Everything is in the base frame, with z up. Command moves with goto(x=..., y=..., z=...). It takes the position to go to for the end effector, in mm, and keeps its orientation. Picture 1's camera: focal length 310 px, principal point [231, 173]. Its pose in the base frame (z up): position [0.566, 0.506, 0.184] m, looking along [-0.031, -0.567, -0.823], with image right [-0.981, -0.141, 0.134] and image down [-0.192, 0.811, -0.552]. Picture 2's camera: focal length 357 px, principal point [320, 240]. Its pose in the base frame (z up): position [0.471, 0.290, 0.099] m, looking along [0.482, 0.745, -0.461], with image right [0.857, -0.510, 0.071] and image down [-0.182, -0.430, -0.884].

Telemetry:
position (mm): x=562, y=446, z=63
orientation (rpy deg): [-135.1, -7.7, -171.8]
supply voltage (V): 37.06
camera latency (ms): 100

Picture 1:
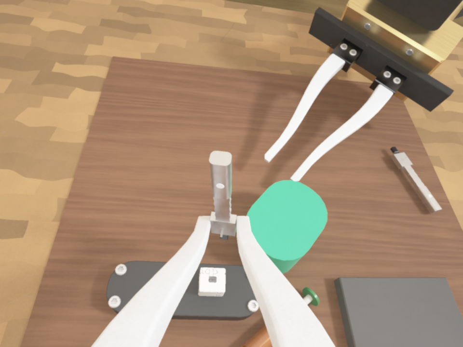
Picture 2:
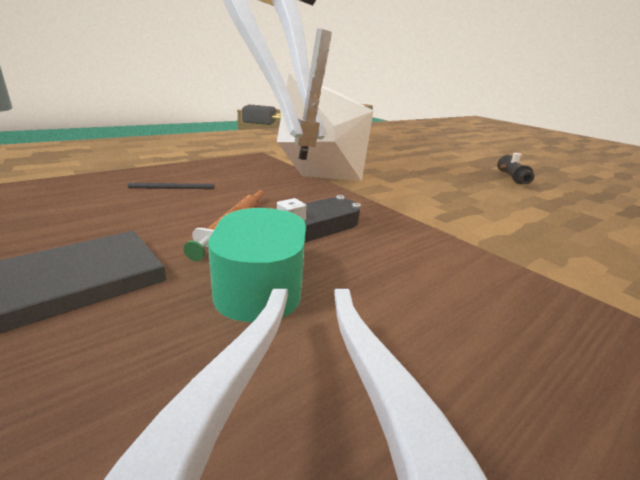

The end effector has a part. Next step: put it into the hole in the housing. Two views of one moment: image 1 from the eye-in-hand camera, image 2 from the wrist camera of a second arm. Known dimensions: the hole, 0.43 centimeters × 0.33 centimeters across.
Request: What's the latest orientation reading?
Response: [-135.1, -7.7, -171.8]
